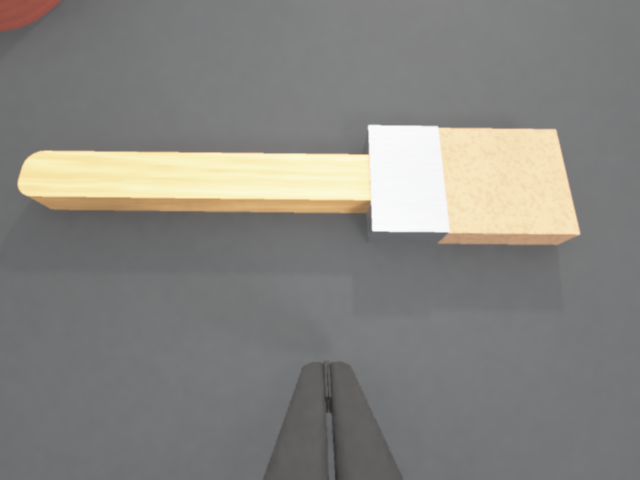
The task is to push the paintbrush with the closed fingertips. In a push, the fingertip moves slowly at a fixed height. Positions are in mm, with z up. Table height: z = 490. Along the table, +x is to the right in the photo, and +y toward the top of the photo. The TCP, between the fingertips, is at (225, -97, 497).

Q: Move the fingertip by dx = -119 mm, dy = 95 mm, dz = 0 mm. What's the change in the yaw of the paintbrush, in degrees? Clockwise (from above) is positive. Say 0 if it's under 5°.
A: 13

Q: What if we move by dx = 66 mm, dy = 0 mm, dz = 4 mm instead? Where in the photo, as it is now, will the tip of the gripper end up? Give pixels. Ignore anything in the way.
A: (542, 368)

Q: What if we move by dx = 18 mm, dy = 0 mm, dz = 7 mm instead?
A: (388, 368)
